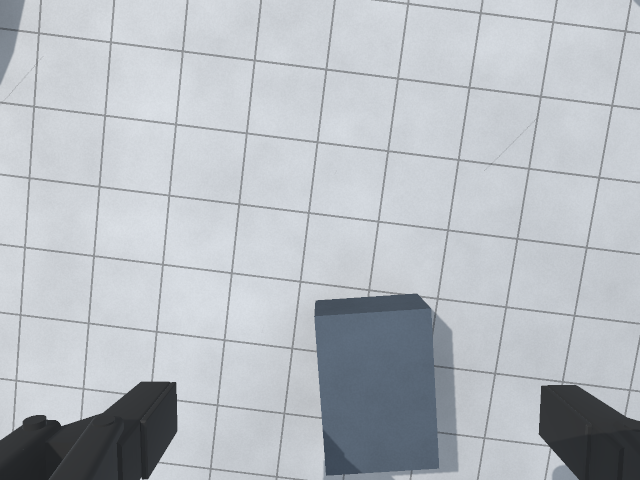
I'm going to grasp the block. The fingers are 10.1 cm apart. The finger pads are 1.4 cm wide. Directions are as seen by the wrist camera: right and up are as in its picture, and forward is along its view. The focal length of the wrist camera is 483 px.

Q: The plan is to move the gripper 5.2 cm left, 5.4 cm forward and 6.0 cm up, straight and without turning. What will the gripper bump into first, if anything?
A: Nothing

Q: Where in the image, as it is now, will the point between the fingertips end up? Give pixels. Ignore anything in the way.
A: [214, 206]
